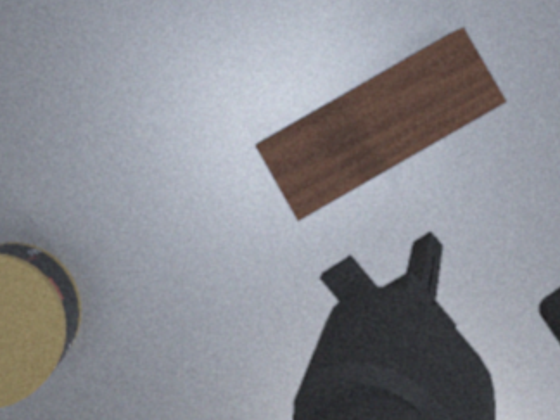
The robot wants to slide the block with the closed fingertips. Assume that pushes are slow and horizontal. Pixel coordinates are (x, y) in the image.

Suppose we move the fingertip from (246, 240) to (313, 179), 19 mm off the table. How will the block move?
It slides along with almost no turn.
